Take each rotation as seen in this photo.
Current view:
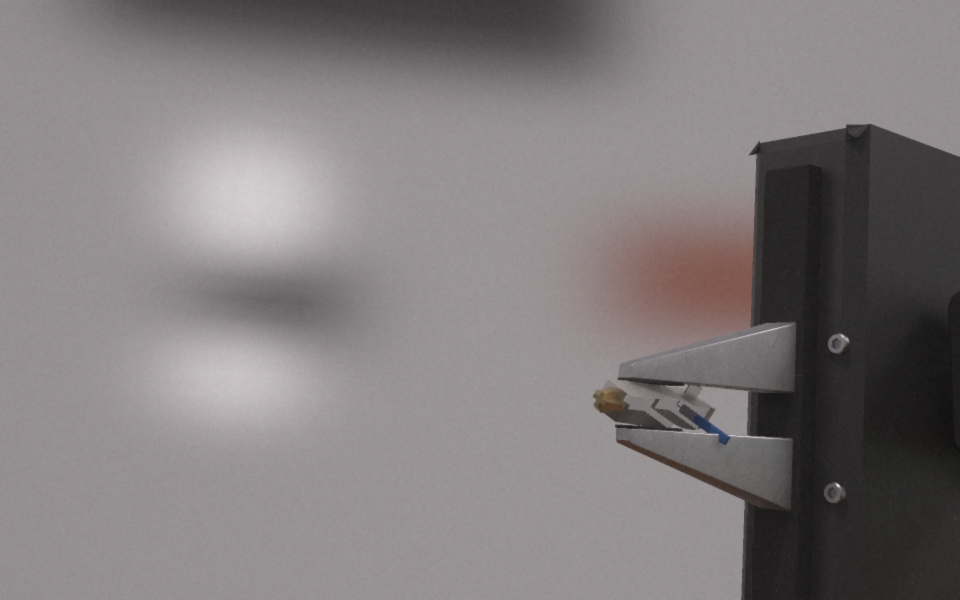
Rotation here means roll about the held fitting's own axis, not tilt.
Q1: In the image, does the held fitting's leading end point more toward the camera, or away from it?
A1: toward
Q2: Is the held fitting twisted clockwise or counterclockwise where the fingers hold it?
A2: clockwise
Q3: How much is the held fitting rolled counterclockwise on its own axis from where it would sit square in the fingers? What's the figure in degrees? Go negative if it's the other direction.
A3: -31
